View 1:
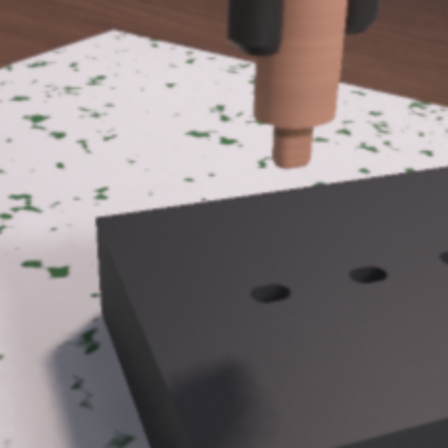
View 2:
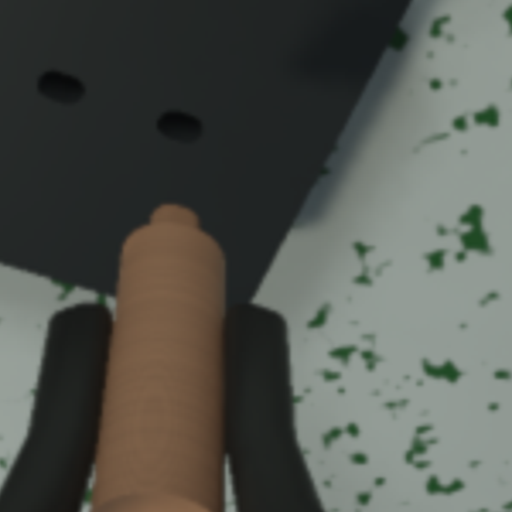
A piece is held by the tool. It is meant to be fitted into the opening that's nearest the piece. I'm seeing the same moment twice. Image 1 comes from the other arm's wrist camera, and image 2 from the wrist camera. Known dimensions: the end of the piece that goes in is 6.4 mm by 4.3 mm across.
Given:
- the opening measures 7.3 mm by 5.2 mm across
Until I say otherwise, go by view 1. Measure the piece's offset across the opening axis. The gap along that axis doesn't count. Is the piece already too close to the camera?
Yes
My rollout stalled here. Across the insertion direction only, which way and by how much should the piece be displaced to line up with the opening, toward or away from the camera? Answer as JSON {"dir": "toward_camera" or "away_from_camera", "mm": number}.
{"dir": "away_from_camera", "mm": 2}
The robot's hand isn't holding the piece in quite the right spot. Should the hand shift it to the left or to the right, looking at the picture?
It should shift it to the left.
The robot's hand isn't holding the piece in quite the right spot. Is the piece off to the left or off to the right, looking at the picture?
It's off to the right.
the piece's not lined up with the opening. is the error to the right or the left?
to the right
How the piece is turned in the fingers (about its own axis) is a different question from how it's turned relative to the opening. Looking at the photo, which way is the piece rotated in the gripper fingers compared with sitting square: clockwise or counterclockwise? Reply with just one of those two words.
clockwise
